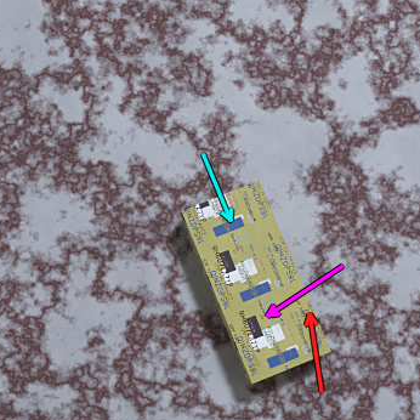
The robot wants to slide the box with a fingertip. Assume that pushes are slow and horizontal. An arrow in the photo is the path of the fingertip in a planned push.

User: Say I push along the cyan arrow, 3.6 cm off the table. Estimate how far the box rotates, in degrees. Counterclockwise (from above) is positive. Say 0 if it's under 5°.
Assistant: 0
